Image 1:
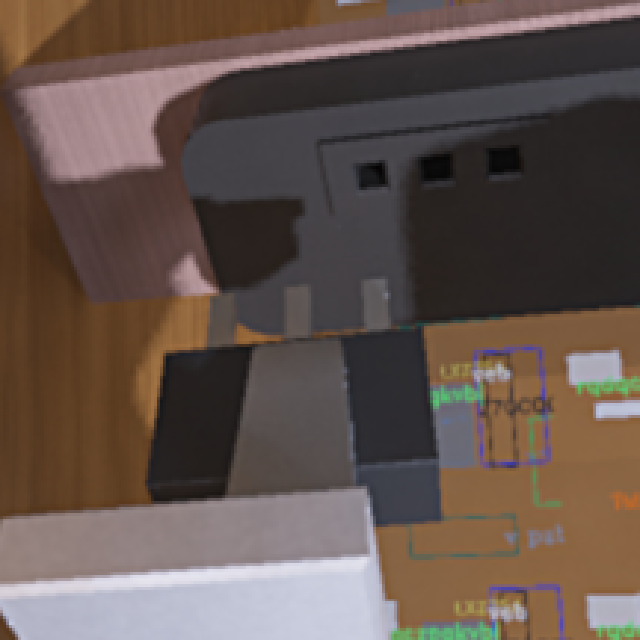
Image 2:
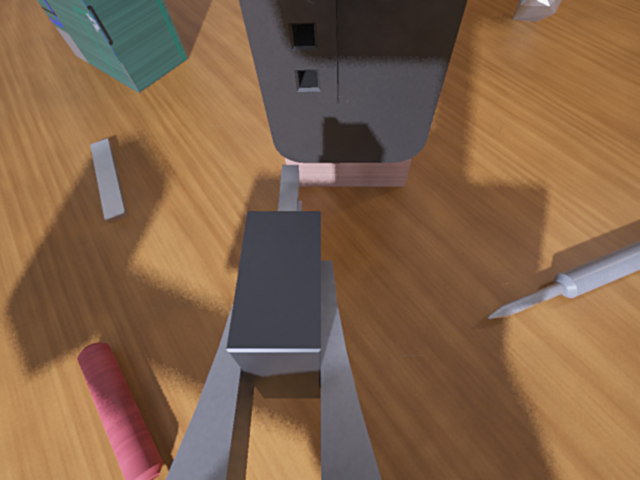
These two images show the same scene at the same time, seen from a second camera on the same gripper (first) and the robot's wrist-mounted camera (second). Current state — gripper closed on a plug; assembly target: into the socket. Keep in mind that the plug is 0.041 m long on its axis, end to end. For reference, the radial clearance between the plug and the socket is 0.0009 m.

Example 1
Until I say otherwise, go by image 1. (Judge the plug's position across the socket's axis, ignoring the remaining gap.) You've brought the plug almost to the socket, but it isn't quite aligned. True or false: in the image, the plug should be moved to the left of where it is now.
False
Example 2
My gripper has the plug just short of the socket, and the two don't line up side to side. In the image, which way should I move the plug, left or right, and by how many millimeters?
Right, 21.1 mm
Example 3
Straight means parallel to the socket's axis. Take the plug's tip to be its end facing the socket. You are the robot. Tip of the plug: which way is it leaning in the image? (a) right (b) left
b
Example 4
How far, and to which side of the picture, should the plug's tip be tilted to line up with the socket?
6° to the right
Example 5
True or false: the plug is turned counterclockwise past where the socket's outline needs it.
False
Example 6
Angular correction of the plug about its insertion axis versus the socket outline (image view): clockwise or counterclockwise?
counterclockwise
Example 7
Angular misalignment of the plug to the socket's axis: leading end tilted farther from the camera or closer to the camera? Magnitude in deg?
closer, 2 degrees
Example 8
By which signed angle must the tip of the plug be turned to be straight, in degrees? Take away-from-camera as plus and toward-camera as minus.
+2°
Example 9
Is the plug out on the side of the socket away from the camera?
Yes
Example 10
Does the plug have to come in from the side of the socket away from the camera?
Yes
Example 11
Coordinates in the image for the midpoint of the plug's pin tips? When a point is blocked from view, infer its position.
[299, 295]
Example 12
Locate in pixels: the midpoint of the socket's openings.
[436, 170]
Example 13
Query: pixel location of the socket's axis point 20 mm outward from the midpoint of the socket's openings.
[435, 236]
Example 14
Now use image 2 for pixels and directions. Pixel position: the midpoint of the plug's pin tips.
[294, 205]
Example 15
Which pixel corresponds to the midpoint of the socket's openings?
[303, 37]
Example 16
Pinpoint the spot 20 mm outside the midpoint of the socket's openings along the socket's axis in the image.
[297, 91]
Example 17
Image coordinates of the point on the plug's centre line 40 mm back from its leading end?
[285, 374]
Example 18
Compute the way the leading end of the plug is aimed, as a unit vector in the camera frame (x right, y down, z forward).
[0.00, -0.83, 0.56]
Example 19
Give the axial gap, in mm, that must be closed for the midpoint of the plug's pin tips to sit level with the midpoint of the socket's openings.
35.1 mm
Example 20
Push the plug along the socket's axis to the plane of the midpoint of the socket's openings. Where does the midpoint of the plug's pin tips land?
[303, 108]
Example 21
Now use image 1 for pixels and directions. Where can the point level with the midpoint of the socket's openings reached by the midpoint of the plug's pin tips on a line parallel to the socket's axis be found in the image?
[319, 173]
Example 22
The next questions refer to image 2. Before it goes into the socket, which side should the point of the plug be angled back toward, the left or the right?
It should be angled back toward the right.
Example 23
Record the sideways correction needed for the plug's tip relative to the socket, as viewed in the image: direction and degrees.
Right, 2°
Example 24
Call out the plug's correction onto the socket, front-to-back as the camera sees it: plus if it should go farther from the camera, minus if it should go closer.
-21.2 mm
